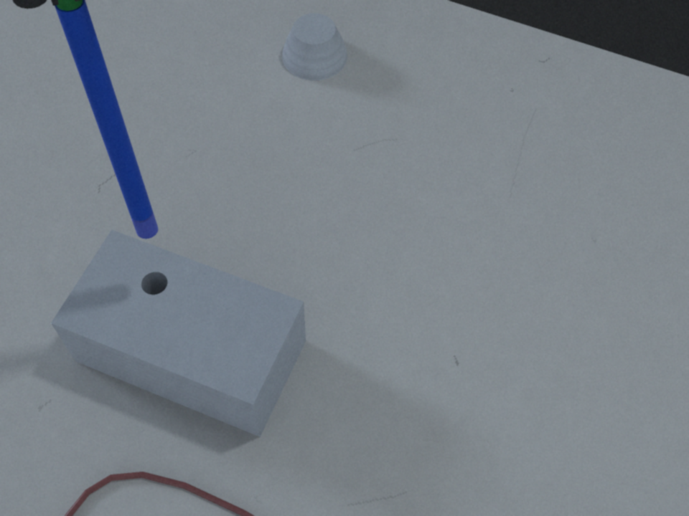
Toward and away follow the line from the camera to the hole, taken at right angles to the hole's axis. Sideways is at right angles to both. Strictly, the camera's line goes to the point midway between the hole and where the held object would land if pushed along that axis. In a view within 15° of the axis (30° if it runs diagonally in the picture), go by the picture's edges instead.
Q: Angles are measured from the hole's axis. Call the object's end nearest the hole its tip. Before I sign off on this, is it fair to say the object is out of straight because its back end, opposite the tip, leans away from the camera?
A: Yes
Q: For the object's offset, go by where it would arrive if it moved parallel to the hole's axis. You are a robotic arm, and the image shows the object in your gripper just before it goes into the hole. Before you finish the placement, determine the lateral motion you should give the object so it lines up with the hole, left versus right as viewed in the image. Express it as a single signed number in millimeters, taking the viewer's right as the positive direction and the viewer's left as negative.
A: -4 mm
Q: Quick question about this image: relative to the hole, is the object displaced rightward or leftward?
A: It's displaced rightward.
